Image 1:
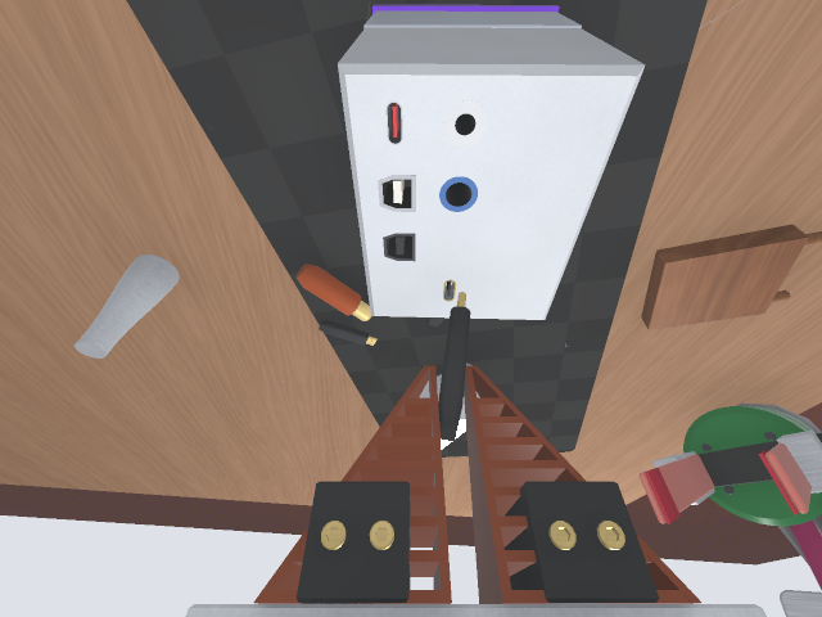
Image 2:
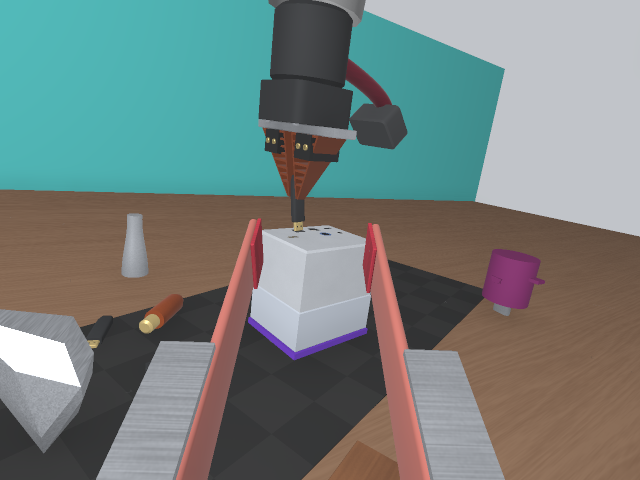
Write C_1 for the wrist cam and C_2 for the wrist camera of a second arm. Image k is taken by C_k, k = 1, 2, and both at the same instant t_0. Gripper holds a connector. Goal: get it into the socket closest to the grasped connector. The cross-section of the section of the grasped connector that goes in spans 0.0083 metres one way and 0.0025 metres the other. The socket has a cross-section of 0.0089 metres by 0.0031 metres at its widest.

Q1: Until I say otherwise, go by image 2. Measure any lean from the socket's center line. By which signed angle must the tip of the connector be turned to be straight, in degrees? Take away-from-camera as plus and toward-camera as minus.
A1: +4.0°

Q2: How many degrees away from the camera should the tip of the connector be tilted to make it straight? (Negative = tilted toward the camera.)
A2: 4.0°

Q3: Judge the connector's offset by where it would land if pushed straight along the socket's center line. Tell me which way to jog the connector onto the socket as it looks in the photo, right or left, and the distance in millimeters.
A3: Left, 3.6 millimeters

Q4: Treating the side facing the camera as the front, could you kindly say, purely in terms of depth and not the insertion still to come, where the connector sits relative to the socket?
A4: In front of it

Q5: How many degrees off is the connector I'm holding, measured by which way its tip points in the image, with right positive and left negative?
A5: 7.5°

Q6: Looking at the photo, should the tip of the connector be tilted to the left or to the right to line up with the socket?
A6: To the left.

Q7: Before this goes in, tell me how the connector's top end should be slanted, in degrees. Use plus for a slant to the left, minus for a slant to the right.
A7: -7.5°
